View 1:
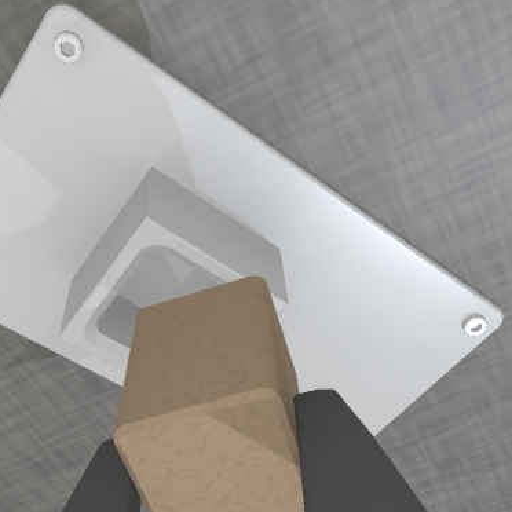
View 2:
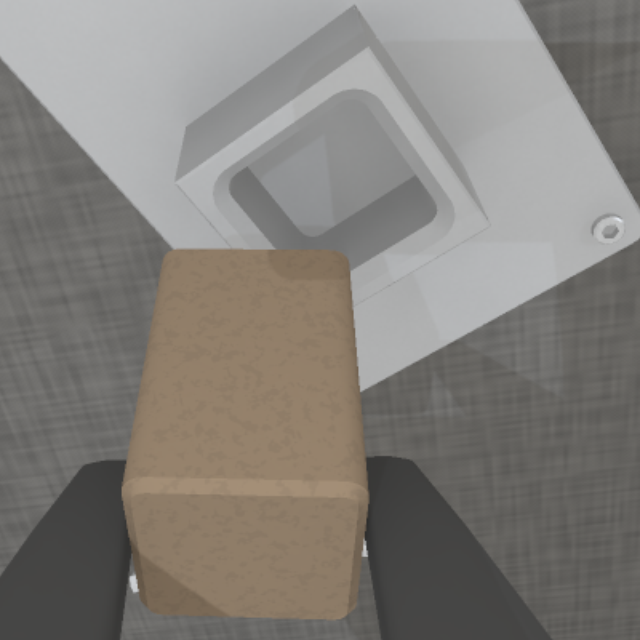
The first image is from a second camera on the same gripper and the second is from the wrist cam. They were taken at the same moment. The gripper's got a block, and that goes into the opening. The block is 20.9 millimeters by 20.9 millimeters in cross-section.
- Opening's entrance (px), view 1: (171, 322)
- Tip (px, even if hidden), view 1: (218, 346)
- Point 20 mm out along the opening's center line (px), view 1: (169, 393)
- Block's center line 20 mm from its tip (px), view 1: (218, 417)
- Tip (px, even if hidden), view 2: (256, 314)
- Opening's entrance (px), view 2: (334, 206)
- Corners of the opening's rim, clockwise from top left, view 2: (220, 190), (358, 96), (446, 221), (313, 301)
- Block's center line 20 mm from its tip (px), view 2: (250, 445)
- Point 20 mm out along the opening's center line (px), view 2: (345, 286)
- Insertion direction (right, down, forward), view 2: [0.03, -0.53, 0.85]
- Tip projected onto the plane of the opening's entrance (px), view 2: (257, 240)
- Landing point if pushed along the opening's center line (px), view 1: (216, 284)
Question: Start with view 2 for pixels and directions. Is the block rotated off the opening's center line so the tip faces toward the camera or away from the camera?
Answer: Toward
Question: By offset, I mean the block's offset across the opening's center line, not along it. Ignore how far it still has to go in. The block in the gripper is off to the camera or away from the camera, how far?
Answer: Away from the camera, 4.5 mm.
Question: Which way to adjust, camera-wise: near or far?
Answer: Near.
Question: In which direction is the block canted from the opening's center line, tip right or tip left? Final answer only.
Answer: Right
